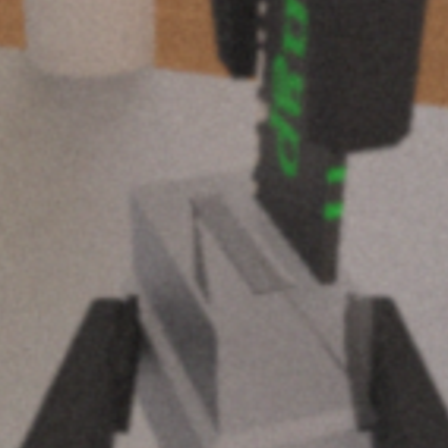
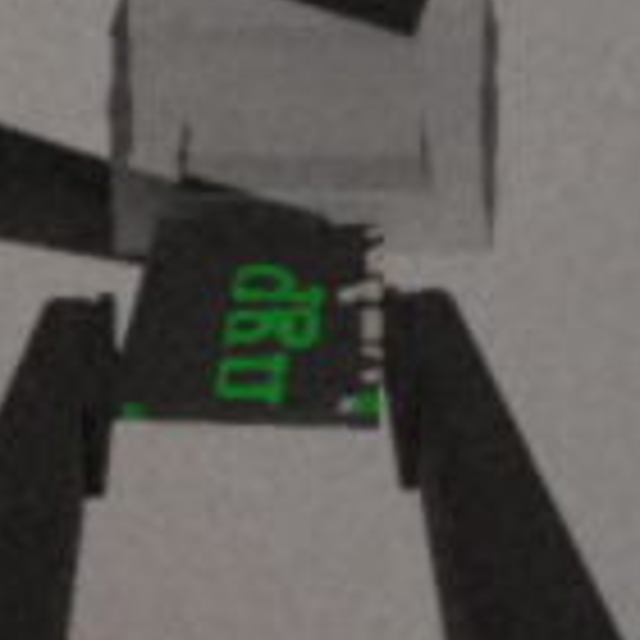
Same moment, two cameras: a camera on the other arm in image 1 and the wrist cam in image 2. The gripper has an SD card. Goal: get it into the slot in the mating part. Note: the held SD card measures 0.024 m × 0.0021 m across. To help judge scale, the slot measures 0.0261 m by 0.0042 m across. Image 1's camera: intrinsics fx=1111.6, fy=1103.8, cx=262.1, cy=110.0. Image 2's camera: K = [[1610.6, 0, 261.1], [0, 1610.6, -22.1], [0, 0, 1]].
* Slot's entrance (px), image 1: [238, 237]
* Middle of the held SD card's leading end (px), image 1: [290, 236]
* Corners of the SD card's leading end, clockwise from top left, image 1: [251, 195], [265, 194], [336, 284], [319, 286]
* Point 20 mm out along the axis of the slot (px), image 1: [236, 90]
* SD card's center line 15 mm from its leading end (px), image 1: [298, 128]
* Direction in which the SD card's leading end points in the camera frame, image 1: [-0.05, 0.92, 0.38]
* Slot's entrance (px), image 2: [302, 176]
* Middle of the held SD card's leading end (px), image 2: [270, 228]
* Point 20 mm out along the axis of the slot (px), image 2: [300, 273]
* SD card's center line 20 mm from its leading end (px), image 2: [254, 337]
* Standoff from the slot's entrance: 0.8 mm
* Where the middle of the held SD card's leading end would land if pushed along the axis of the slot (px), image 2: [270, 225]
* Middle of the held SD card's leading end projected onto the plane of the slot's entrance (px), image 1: [290, 242]
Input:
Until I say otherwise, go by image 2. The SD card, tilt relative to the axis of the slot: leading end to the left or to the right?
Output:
Right
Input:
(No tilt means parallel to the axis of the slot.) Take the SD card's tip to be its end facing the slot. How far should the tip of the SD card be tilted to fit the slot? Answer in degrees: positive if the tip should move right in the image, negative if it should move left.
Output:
-3°
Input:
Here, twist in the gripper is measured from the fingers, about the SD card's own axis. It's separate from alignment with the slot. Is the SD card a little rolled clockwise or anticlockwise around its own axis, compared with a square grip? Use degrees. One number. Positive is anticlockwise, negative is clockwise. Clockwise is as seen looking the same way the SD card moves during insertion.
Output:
0
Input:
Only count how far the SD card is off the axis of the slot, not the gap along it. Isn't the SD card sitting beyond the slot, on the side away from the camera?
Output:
Yes
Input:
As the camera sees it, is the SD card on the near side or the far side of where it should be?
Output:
the far side
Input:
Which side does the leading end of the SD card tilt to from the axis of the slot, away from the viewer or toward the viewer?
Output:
Toward
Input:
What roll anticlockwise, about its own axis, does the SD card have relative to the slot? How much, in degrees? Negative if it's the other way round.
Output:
0
